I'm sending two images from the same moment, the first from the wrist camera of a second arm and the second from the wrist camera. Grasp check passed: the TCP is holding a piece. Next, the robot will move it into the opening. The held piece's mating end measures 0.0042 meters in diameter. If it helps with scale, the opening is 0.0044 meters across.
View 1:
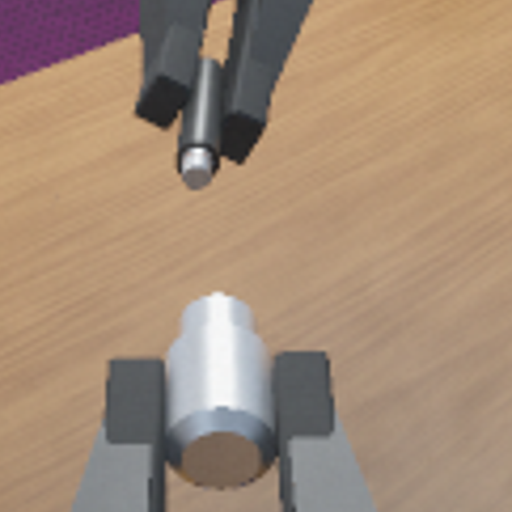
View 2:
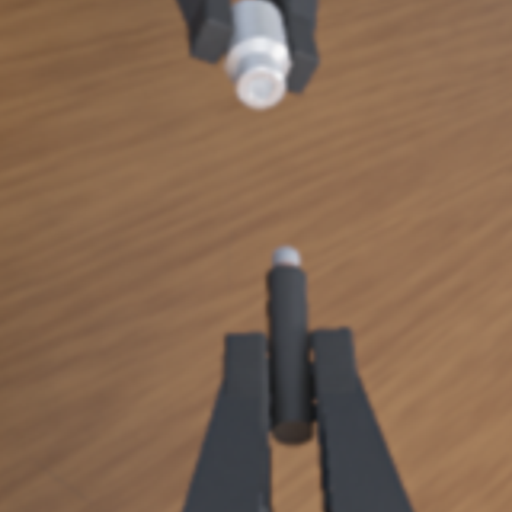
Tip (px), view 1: (196, 178)
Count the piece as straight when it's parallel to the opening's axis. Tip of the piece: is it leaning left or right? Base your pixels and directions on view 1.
Left.
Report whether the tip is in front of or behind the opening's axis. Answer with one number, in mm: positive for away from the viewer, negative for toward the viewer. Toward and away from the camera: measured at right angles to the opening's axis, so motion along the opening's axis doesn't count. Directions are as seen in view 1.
4.5
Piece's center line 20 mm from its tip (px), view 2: (289, 351)
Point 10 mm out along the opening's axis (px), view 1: (216, 273)
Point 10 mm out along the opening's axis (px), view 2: (265, 121)
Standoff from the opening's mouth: 39.2 mm
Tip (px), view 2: (284, 255)
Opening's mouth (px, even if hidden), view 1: (217, 323)
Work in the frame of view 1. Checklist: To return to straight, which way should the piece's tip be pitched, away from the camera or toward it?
The tip should be pitched 4° away from the camera.
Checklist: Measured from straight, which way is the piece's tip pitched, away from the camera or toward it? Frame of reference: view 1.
The tip is pitched 4° toward the camera.
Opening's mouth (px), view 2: (260, 89)
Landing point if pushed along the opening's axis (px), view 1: (196, 353)
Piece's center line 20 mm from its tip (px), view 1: (202, 115)
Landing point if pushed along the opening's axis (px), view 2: (263, 112)
